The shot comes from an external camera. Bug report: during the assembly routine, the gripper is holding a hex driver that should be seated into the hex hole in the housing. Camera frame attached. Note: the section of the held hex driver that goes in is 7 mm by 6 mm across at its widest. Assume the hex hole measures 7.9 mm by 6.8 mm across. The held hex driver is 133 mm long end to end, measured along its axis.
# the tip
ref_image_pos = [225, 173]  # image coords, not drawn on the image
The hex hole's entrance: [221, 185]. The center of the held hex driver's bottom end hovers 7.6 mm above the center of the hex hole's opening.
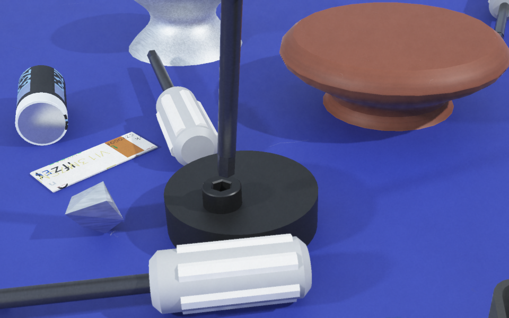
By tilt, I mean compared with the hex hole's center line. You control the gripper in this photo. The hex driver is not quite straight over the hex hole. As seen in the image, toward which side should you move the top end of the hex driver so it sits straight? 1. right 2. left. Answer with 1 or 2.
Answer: 2
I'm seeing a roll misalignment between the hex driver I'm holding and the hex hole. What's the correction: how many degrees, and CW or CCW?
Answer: 14° CW
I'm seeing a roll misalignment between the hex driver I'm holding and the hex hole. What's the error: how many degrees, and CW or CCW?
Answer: 14° CCW
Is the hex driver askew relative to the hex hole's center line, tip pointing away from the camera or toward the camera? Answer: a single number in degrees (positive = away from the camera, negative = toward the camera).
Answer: 8
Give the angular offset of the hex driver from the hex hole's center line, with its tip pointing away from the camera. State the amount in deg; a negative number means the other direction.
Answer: 8
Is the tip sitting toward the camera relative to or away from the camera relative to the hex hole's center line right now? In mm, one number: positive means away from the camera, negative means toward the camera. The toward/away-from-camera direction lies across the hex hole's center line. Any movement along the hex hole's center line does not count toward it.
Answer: -4
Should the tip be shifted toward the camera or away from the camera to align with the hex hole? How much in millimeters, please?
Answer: Away, 4 mm
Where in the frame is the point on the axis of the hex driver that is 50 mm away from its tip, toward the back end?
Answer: [229, 58]
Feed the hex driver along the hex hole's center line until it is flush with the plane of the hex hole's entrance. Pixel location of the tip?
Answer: [226, 189]
